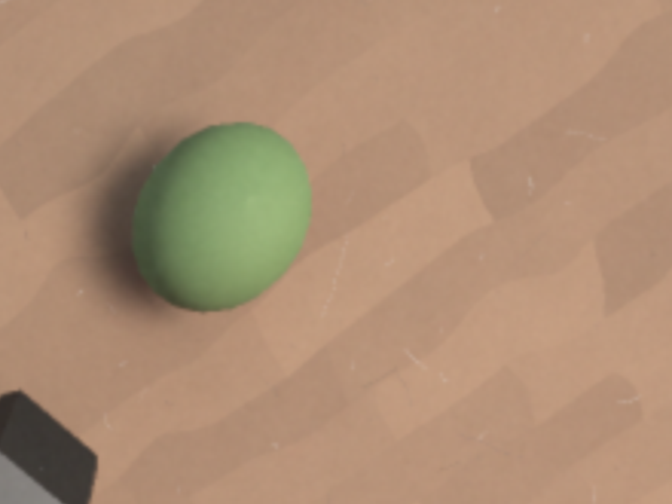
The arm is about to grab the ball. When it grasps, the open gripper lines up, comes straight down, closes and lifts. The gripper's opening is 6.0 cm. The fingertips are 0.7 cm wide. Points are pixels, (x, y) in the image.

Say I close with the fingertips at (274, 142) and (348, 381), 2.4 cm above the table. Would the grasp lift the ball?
No
